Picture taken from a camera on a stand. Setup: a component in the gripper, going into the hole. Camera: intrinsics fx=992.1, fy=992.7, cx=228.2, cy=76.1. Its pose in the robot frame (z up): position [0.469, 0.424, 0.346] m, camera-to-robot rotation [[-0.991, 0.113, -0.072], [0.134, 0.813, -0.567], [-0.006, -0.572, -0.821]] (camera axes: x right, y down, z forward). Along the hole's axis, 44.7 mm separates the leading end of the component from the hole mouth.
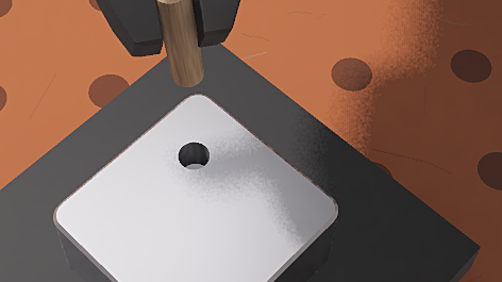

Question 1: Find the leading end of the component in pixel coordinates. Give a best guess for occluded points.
(188, 75)
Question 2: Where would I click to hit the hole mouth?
(193, 155)
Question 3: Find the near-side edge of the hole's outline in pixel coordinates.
(194, 169)
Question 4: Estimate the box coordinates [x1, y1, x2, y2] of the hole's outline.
[178, 142, 209, 169]
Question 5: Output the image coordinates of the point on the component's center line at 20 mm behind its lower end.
(179, 33)
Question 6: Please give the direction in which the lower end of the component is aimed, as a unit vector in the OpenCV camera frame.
[0.08, 0.56, 0.82]
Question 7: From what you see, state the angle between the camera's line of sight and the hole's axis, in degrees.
30.4
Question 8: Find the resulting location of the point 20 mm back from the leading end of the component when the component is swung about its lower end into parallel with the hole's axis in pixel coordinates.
(185, 32)
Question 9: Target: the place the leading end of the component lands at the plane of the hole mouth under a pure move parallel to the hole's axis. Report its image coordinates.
(193, 155)
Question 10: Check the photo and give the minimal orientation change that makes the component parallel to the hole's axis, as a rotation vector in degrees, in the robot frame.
[0, -4, 0]
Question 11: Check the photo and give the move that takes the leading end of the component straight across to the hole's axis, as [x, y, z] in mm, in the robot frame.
[0.0, 0.2, 0.0]
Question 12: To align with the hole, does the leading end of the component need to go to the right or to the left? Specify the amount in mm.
0.0 mm
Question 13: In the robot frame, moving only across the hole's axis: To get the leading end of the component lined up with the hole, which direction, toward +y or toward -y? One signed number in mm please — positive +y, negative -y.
0.2
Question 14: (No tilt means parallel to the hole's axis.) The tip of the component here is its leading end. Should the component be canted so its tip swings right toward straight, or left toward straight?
Left
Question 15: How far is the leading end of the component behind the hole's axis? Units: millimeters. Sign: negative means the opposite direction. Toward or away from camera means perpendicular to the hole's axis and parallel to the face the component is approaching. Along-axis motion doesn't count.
0.2
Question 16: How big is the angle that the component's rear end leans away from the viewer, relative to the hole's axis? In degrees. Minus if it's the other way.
-0.4
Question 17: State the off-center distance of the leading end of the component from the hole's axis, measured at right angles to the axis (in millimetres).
0.2
